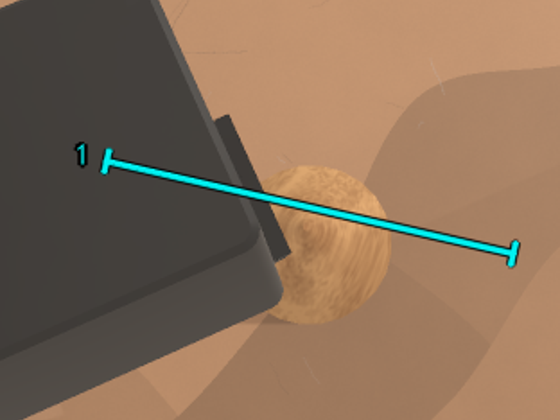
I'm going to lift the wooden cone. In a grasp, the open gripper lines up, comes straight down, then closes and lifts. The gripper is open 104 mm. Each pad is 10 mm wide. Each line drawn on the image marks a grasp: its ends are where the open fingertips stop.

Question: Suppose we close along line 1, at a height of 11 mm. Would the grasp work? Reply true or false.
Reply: false
